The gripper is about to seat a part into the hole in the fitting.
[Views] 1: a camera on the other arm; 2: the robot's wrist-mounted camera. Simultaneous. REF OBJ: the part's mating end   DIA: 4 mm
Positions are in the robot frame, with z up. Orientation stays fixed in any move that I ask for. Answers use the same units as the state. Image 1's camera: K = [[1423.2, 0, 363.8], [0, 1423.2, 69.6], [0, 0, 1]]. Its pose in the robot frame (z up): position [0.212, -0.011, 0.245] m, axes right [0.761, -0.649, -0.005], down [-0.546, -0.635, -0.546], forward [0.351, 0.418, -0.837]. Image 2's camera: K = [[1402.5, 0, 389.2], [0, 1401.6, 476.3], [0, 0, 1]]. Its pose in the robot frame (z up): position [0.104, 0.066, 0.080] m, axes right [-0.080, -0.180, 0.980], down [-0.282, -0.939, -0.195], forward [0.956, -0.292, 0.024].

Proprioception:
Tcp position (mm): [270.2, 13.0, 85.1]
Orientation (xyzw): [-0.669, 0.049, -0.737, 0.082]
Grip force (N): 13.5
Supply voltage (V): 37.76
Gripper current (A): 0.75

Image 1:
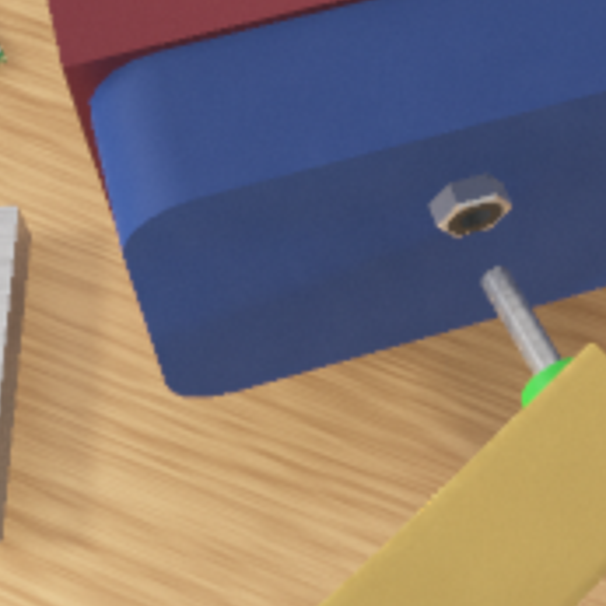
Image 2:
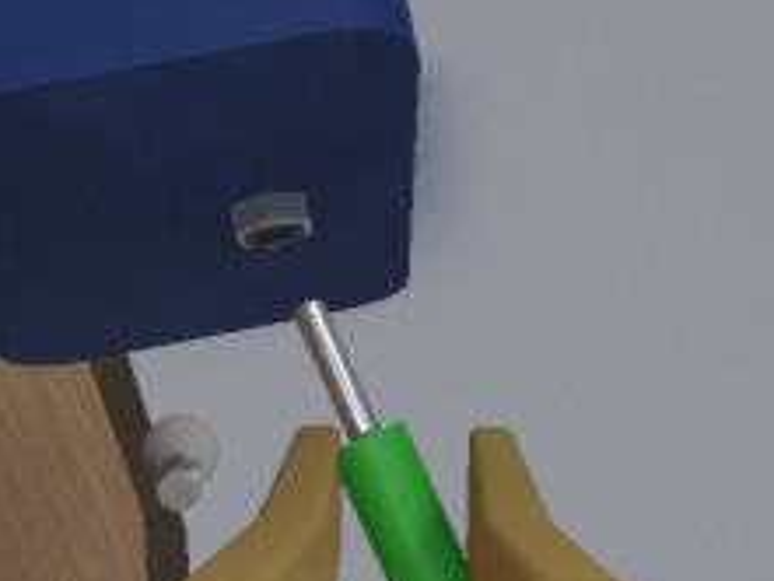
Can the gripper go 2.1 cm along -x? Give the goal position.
[249.2, 13.0, 85.1]
